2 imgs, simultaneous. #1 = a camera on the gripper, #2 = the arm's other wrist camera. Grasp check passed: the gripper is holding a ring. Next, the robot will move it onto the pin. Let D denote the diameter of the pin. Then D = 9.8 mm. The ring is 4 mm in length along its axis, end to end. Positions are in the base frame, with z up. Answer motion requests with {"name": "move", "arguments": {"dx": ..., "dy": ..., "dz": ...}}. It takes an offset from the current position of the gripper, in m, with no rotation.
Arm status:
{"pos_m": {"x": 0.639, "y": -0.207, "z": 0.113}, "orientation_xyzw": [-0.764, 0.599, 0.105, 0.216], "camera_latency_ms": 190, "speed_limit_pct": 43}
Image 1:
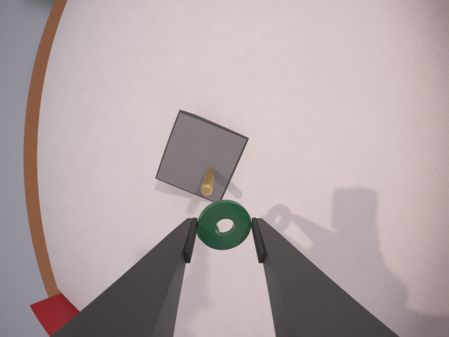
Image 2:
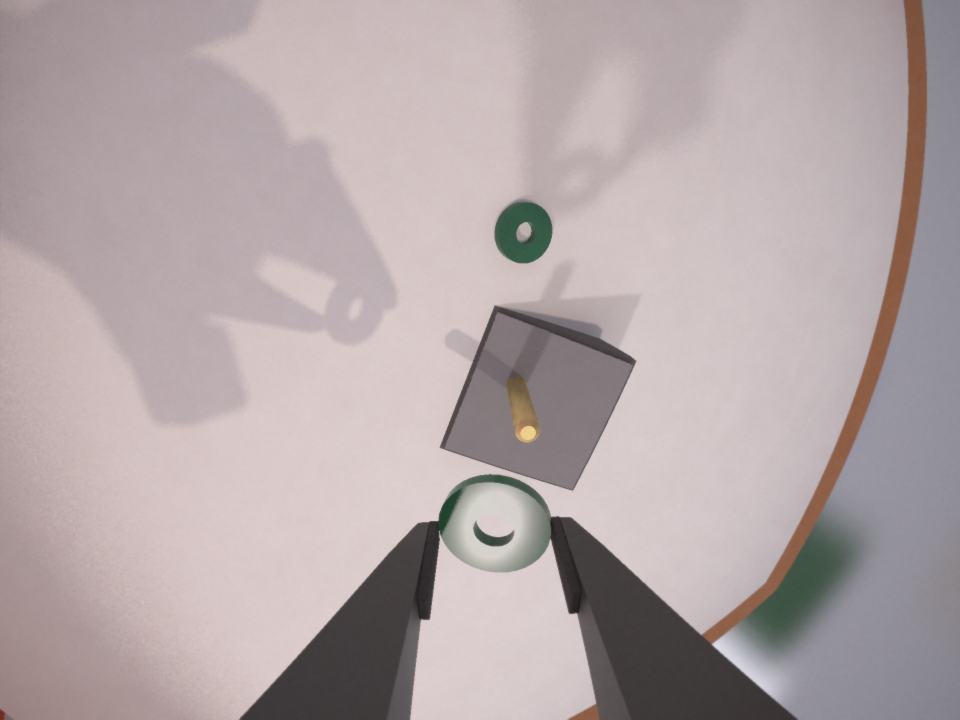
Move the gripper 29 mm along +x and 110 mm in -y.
{"name": "move", "arguments": {"dx": 0.029, "dy": -0.110, "dz": 0.000}}
